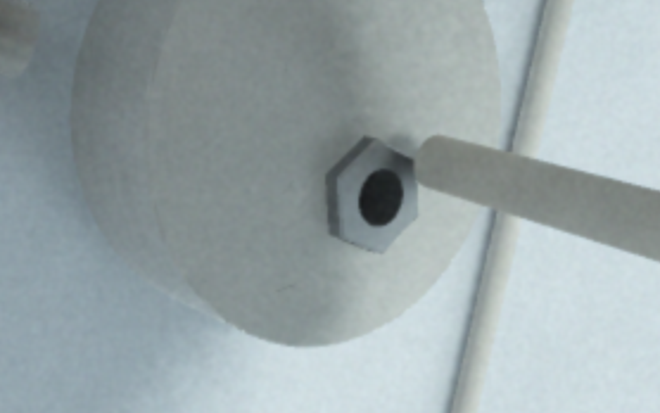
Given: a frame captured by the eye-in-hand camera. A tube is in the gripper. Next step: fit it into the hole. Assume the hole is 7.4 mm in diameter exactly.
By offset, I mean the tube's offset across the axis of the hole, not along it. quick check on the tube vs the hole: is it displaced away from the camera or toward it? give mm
away from the camera, 5.1 mm
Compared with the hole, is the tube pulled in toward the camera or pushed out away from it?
Pushed out
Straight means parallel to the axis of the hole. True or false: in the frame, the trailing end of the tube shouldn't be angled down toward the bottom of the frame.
True
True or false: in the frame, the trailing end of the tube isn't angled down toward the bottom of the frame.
False
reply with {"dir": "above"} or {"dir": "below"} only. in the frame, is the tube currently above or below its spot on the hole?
{"dir": "above"}
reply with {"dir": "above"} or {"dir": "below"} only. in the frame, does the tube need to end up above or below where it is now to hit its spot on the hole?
{"dir": "below"}
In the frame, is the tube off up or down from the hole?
up
